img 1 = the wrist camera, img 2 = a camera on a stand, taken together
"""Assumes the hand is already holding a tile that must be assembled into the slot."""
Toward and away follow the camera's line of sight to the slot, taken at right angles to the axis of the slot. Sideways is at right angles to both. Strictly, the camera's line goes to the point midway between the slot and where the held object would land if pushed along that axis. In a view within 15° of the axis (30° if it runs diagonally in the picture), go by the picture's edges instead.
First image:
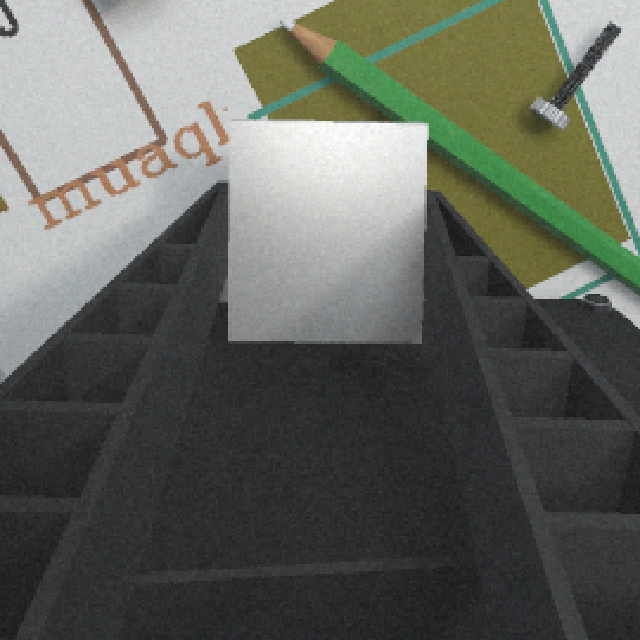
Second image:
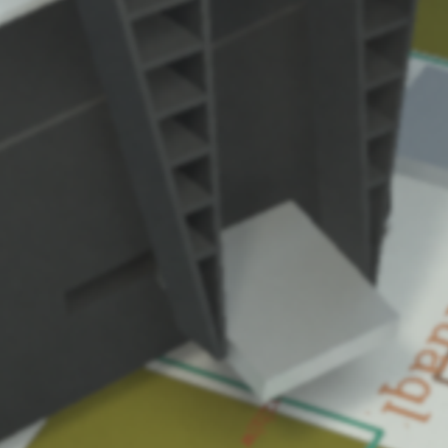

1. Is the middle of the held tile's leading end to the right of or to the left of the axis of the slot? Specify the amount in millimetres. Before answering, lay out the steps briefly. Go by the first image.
Leading end at [325, 337], slot at [421, 361]
Gap along the axis ≈ 7.1 mm
Pushed straight in, it lands at [324, 370]
Its miss has a component of 96.8 px left
Scale that way ≈ 4.99 px/mm
Offset = 96.8 / 4.99 = 19.4 mm
So: left, 19.4 mm
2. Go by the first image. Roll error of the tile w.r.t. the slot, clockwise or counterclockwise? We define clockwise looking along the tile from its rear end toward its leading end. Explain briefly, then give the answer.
Across its leading end, its midline runs from [229, 336] to [419, 338]
Matched to the slot, that would run from [228, 339] to [418, 335]
So it's rolled about 5° clockwise
So: clockwise
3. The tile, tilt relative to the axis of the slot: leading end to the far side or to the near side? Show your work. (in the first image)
If it were straight, the tile would be seen about 63° from end-on
It's seen about 71° from end-on
Its rear end leans 71 - 63 = 8° to the far side, so its leading end points to the near side
So: near side
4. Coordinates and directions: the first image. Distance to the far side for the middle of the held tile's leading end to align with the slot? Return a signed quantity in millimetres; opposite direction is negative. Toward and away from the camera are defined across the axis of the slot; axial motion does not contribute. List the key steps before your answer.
The first image: leading end at [325, 337], slot at [421, 361]
The second image: leading end at [224, 239], slot at [135, 268]
Let g be the gap along the axis, d the offset away from the first image's camera, and s the offset to the right in the first image
s ≈ -19.4 mm
In the first image it looks 2.8 mm out along the axis: 0.88 g + 0.48 d + 0.03 s = 2.8
In the second image it looks -18.9 mm across the axis (down is positive): 0.61 d + 0.79 s = -18.9
Solving: g = 7.0 mm, d = -5.9 mm
So: 5.9
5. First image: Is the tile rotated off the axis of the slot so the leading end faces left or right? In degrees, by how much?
right, 2°
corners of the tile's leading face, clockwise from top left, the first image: [232, 330], [417, 332], [421, 344], [227, 342]
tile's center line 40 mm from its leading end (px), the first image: [328, 132]
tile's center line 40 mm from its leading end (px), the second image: [327, 352]
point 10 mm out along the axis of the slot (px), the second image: [159, 292]
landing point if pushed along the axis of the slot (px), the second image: [207, 223]
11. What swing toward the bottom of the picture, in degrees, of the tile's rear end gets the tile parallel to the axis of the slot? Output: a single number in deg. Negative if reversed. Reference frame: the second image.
-4
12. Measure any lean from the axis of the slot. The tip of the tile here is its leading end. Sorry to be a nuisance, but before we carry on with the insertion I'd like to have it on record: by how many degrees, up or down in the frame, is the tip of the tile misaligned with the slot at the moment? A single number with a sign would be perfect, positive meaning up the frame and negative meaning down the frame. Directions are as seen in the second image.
+4°
